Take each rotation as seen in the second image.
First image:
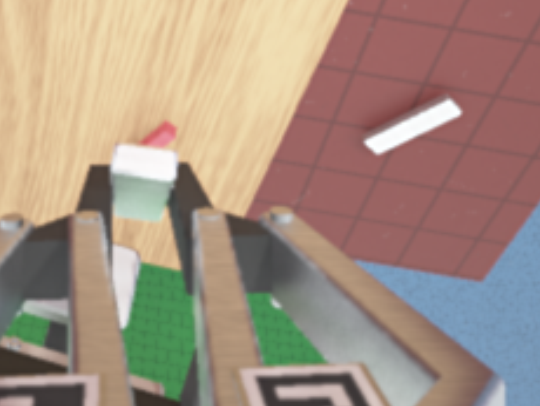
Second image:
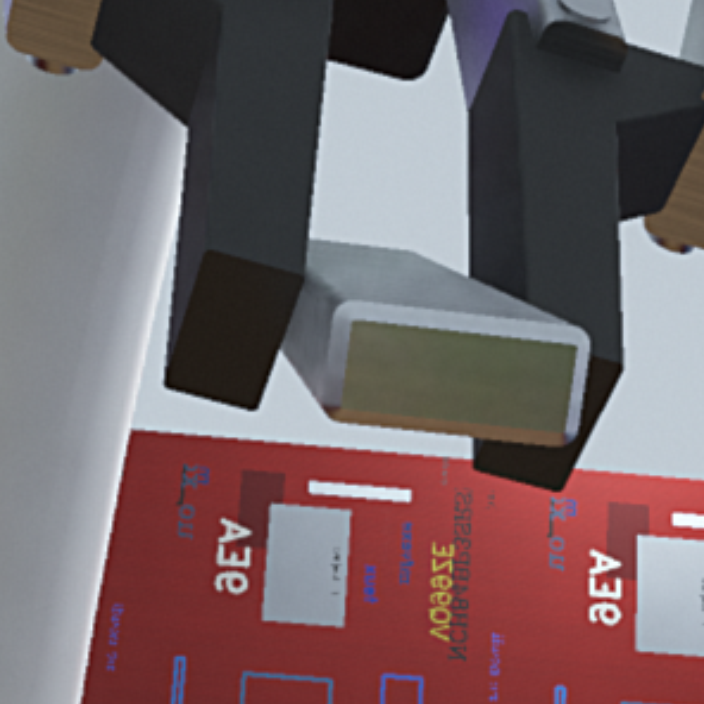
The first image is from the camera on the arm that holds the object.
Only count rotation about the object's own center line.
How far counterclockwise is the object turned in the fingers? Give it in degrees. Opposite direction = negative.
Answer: +8.7

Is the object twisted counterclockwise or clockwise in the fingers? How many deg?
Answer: 8.7 deg counterclockwise
